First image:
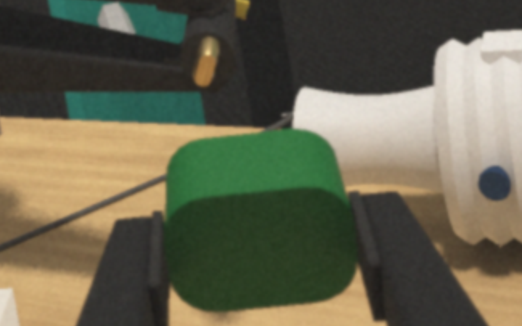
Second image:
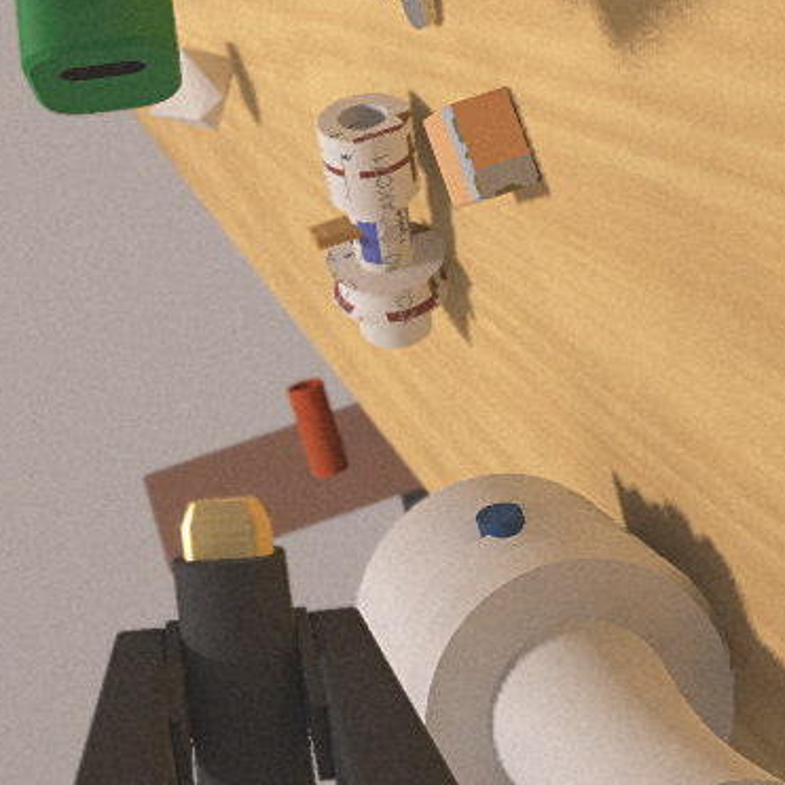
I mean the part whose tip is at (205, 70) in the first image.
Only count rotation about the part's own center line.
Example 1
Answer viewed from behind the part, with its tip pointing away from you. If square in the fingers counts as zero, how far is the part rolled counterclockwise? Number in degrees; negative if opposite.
20.3
